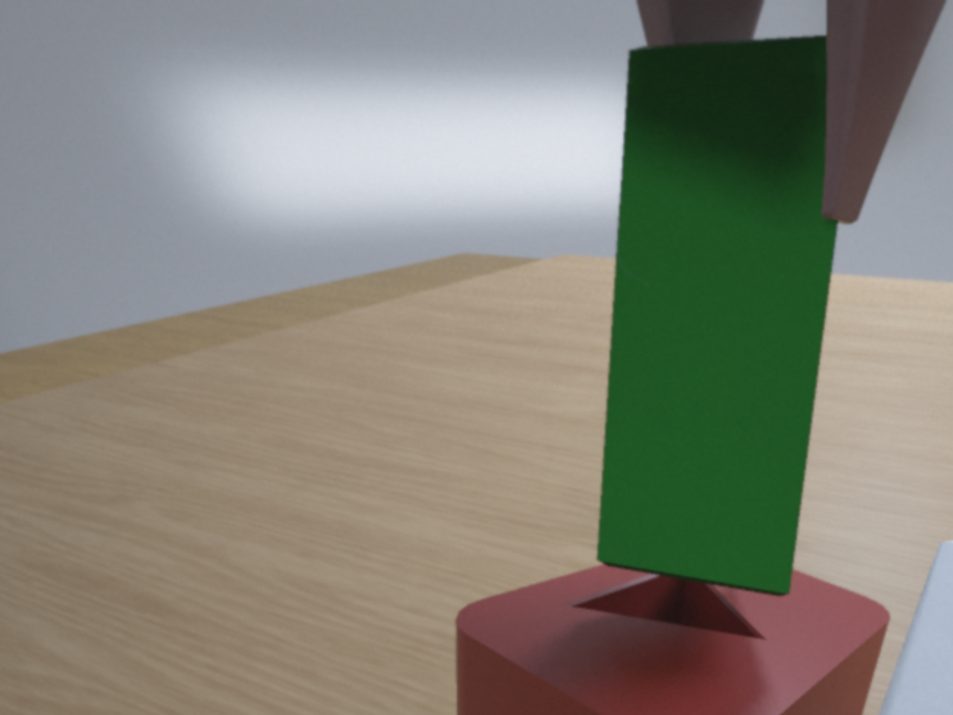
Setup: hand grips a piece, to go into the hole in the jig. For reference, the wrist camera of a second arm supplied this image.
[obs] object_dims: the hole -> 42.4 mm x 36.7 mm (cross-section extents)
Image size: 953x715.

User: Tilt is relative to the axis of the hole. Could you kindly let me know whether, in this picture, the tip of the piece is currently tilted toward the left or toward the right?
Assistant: The tip is tilted toward the right.
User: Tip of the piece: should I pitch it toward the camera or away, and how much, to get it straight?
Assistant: Away, 10°
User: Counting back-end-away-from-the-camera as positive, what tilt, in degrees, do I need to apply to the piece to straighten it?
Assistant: -10 degrees
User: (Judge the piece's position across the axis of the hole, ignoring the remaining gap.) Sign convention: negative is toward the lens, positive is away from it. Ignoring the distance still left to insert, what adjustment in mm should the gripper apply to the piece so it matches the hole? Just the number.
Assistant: 6
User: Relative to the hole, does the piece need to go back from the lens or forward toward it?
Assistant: Back from the lens, 6 mm.
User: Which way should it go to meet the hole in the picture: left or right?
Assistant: Left
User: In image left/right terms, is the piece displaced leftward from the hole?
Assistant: No
